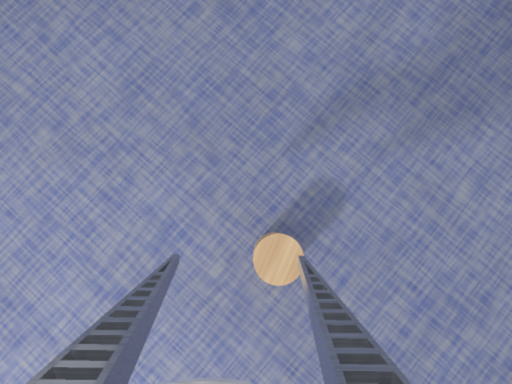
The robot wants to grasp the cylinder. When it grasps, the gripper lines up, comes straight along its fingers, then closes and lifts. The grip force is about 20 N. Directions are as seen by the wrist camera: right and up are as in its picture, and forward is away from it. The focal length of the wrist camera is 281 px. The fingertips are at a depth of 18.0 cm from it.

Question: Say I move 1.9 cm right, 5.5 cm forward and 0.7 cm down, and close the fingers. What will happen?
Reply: It's held firmly, and lifts cleanly.

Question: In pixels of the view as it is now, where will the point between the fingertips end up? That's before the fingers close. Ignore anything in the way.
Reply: (265, 251)
